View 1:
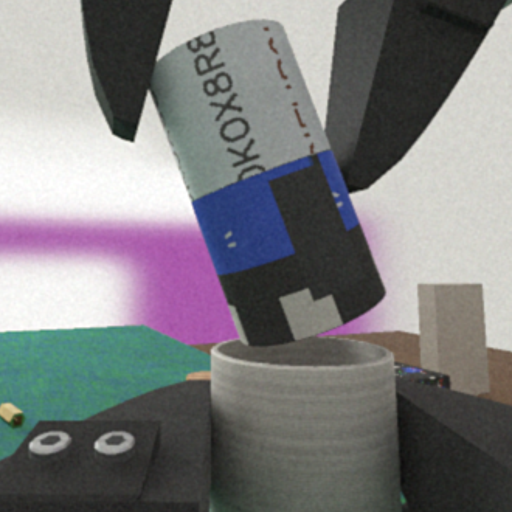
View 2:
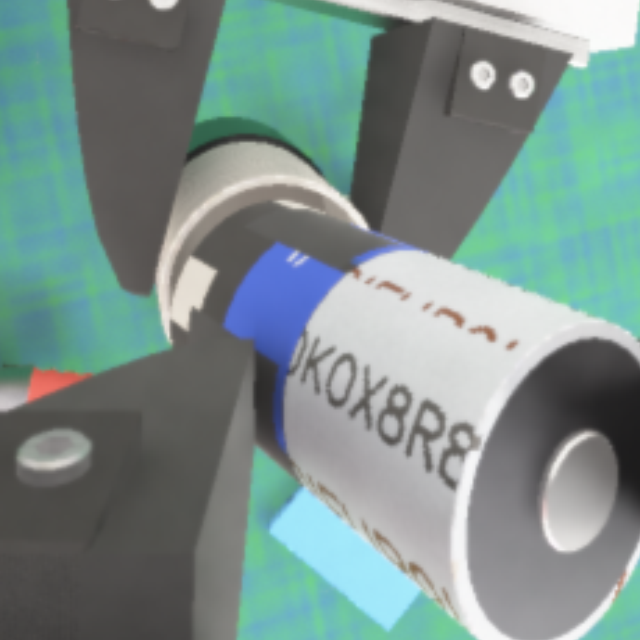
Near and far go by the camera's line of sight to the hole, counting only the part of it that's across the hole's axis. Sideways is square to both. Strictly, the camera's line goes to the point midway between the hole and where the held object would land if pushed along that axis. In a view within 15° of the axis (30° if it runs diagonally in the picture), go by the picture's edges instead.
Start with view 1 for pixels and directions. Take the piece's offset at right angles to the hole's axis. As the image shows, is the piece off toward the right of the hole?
Yes
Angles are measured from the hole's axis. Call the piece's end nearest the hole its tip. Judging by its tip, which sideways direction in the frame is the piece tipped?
Right
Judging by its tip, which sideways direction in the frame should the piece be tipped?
Left
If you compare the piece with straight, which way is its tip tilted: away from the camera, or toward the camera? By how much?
Away from the camera, 8.5 degrees
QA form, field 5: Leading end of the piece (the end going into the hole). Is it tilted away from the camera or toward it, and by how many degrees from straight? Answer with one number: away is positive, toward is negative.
8.5°
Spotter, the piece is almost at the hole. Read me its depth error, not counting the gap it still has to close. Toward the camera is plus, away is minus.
-1.0 mm
